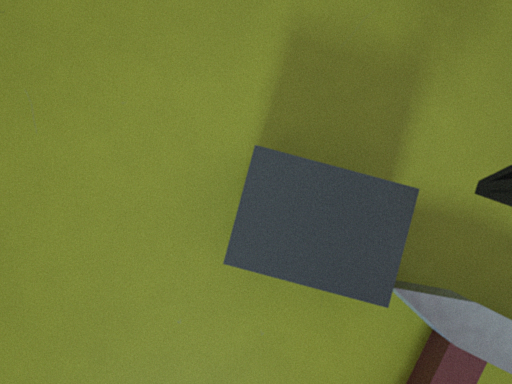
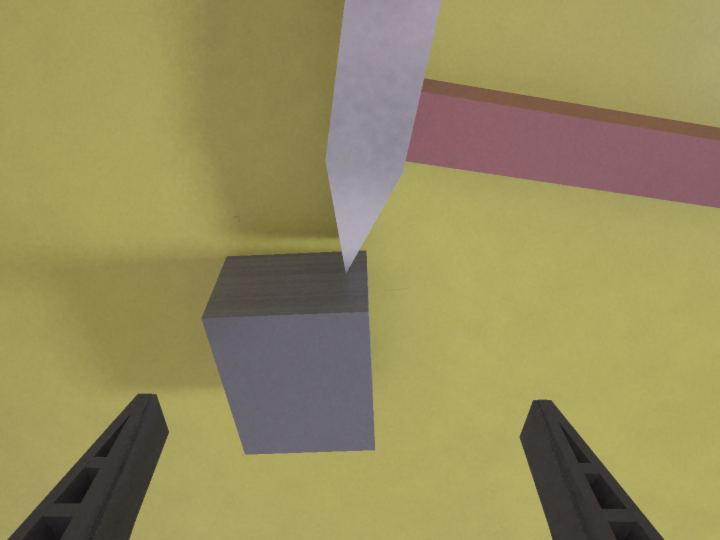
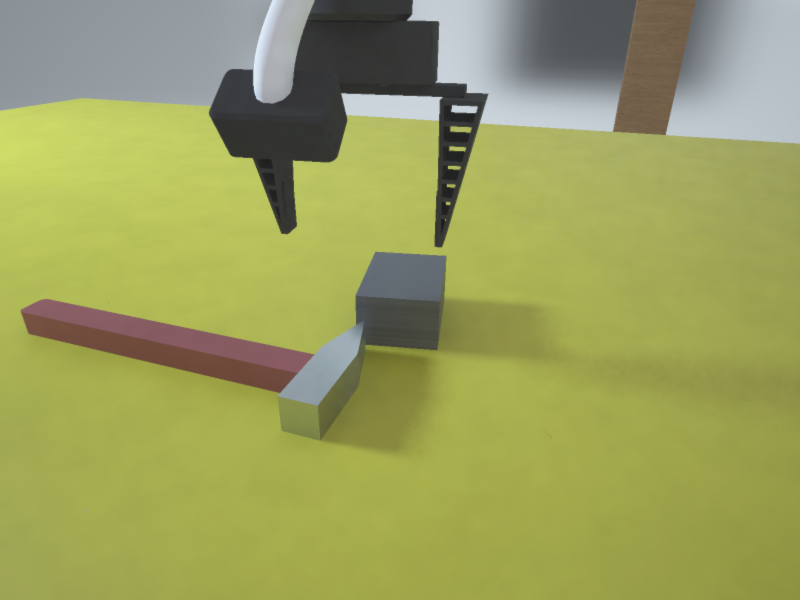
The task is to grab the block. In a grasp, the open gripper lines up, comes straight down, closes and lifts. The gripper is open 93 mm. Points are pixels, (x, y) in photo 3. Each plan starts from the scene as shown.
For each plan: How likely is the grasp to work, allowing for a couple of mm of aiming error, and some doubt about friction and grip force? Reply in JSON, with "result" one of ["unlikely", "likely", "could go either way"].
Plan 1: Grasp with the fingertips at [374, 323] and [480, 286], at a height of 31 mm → {"result": "unlikely"}
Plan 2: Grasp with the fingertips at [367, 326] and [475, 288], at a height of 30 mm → {"result": "unlikely"}
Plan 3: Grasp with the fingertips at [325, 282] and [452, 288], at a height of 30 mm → {"result": "likely"}
